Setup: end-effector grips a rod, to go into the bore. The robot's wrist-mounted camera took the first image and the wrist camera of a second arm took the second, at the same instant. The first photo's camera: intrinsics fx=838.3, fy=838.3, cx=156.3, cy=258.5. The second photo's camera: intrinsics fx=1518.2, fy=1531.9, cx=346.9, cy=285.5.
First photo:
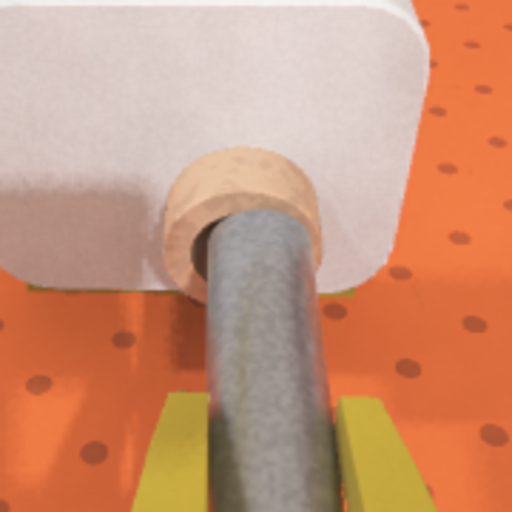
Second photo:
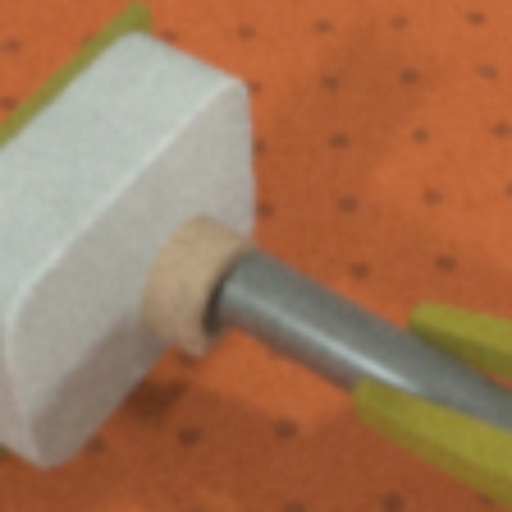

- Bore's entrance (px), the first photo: (242, 254)
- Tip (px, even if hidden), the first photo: (258, 243)
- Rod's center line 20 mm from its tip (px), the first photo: (264, 343)
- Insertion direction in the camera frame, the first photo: [0.06, -0.65, 0.76]
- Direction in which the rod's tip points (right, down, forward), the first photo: [0.05, -0.70, 0.72]
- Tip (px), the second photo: (238, 282)
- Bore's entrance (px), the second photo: (225, 298)
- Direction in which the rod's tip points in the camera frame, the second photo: [-0.84, -0.47, 0.26]
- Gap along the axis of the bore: 1.4 mm
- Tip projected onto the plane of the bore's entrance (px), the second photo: (232, 279)
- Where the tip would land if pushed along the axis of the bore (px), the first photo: (258, 238)
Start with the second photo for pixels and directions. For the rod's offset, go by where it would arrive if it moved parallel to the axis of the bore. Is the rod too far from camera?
No
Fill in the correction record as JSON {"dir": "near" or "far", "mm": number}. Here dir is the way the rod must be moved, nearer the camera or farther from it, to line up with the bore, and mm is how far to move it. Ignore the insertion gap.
{"dir": "far", "mm": 1.8}
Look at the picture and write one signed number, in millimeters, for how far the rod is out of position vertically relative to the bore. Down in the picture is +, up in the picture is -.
-3.8 mm
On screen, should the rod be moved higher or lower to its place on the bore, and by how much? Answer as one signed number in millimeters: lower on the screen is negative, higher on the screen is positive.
-3.8 mm
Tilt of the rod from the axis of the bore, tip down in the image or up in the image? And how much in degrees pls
1 degree up
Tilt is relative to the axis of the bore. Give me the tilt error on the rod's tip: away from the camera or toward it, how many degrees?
Toward the camera, 3°
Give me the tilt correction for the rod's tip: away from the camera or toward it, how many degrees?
Away from the camera, 3°
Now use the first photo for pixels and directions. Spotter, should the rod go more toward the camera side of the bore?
No
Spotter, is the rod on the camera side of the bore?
Yes
